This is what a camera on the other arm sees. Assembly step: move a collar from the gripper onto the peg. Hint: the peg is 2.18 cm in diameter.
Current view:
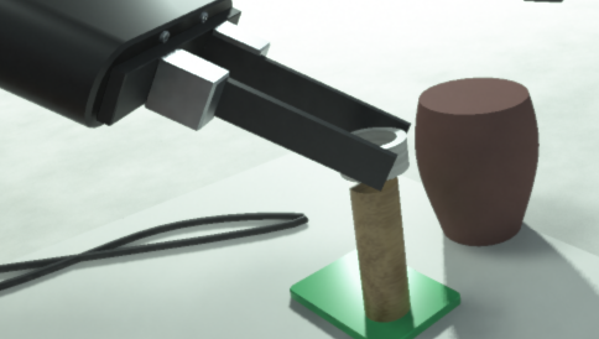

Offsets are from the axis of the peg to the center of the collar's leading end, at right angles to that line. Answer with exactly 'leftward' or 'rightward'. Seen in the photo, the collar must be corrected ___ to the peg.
leftward
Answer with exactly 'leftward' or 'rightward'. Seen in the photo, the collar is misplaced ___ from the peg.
rightward
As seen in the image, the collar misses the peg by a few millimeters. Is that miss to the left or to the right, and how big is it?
To the right, 1 mm
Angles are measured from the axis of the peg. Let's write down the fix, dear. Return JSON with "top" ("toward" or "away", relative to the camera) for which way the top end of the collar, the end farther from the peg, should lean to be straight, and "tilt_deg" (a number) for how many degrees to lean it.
{"top": "toward", "tilt_deg": 3}
